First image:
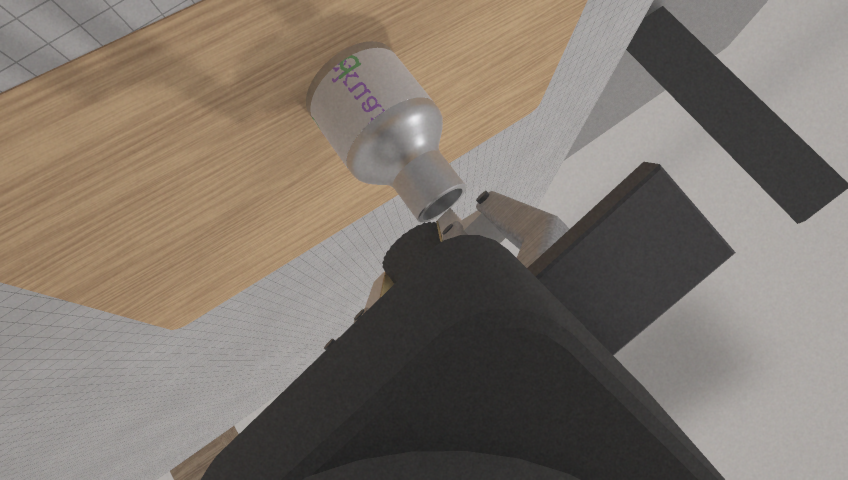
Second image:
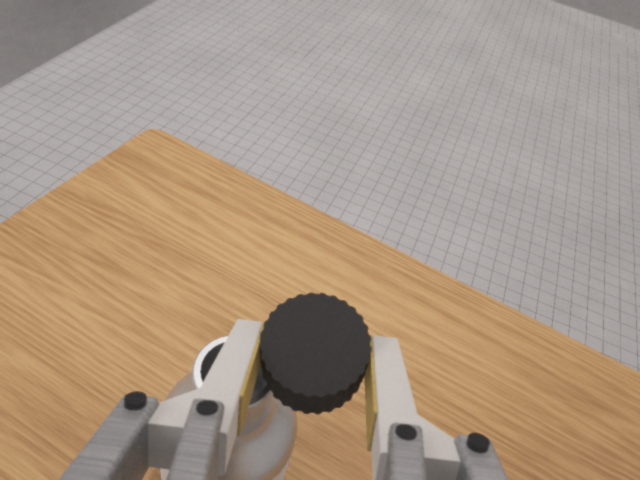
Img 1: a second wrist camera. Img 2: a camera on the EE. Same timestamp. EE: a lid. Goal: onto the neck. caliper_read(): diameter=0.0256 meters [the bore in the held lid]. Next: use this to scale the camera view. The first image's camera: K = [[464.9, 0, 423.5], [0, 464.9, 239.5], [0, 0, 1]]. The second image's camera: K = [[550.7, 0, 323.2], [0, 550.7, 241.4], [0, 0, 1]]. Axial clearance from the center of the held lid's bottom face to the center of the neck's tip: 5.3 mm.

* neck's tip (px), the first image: (442, 204)
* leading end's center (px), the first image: (412, 247)
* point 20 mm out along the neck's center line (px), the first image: (472, 243)
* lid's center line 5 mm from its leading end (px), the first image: (419, 256)
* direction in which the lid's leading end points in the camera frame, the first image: [-0.58, -0.70, 0.42]
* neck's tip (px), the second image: (235, 369)
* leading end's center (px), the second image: (313, 362)
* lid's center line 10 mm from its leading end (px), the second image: (315, 348)
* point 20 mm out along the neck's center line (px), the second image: (240, 330)
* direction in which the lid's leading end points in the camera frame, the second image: [-0.06, 0.56, 0.83]
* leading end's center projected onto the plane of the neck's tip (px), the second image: (310, 371)
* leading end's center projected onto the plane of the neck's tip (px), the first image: (405, 237)
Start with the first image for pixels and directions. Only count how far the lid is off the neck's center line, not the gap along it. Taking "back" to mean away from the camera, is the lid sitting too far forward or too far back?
too far back
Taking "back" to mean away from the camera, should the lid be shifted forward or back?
forward
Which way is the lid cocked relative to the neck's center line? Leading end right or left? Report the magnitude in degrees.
left, 4°
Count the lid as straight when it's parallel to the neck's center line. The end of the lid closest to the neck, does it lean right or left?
It leans left.
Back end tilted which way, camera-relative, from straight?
Toward the camera.
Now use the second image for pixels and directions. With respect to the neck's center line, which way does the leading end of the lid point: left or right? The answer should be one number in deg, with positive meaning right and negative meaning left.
5
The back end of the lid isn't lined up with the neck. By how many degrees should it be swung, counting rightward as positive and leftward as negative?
+5°
